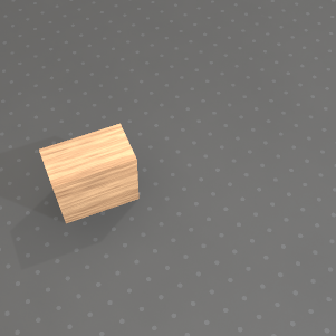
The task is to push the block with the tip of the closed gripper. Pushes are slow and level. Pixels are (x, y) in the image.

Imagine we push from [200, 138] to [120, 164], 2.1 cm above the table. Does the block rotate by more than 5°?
No.

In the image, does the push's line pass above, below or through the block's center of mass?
Through it

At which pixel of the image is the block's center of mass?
[92, 175]

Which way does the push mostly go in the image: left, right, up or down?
left
